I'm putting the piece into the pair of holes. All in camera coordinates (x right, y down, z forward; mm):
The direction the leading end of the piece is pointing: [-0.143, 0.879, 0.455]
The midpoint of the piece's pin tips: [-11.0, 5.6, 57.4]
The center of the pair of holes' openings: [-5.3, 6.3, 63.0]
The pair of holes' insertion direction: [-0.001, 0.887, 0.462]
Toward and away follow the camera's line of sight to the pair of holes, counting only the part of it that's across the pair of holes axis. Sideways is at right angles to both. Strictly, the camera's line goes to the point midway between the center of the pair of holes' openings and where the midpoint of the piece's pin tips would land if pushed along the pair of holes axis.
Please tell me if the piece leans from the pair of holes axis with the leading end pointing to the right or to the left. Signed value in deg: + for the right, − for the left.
-8

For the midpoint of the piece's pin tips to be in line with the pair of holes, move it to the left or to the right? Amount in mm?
Right, 6.3 mm

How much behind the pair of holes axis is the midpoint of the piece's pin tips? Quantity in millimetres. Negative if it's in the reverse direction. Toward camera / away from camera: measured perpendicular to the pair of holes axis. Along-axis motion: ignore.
-3.6
